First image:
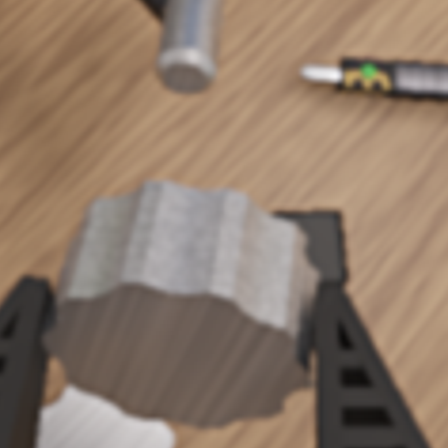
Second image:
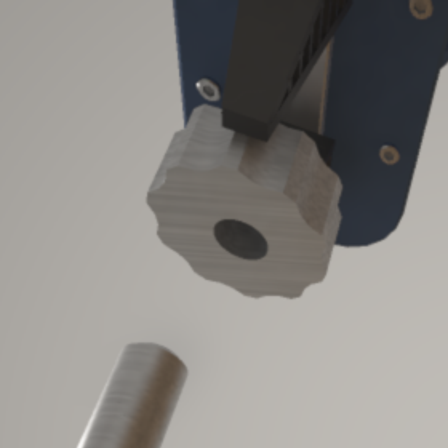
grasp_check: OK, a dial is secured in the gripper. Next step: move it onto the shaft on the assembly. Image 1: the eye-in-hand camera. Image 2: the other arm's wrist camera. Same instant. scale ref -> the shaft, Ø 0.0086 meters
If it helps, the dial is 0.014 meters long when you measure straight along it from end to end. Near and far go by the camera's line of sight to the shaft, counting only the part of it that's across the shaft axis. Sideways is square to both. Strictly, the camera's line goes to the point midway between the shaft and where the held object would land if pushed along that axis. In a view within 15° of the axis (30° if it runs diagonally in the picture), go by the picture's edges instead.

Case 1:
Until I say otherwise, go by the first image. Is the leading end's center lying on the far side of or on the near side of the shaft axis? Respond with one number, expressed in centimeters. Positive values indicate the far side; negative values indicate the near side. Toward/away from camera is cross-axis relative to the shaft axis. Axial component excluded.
+0.33

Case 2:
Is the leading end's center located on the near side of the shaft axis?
No

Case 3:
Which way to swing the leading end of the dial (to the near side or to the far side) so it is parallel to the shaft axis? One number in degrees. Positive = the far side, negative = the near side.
0

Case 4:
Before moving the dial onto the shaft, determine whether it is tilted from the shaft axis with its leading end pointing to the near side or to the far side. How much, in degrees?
0 degrees
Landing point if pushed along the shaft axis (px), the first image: (211, 99)
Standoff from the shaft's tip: 2.94 cm

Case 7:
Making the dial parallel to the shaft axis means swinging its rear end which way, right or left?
Right

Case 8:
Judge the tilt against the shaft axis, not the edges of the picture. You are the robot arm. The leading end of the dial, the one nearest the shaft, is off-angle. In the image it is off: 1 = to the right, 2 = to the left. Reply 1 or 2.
1
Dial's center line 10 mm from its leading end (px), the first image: (180, 331)
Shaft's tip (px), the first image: (184, 78)
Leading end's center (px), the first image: (192, 264)
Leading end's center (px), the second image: (241, 240)
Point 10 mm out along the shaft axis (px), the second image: (179, 304)
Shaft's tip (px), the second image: (158, 356)
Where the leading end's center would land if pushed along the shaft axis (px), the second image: (189, 377)
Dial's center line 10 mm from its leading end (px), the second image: (255, 199)
